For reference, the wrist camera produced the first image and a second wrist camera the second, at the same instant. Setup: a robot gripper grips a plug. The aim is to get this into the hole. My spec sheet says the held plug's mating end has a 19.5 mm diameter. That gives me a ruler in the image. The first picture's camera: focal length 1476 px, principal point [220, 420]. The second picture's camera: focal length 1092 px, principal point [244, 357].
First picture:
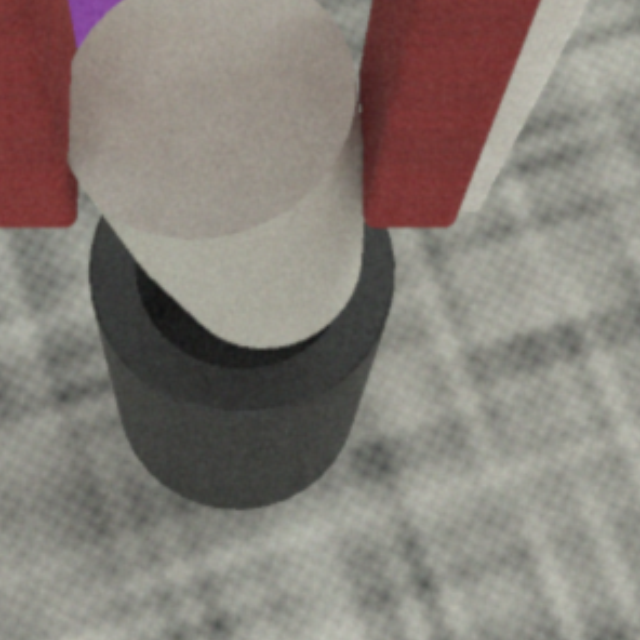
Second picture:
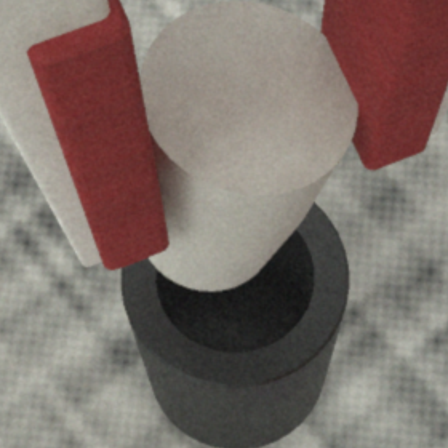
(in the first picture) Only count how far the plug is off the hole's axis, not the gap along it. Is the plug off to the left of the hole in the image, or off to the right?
It's off to the right.
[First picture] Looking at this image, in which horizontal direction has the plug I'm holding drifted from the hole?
To the right.
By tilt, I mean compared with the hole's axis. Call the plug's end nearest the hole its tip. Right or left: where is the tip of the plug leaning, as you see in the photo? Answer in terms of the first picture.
right
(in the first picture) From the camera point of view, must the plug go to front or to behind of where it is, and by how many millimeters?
To behind, 3.3 mm
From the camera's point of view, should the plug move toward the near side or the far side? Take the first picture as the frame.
Toward the far side.
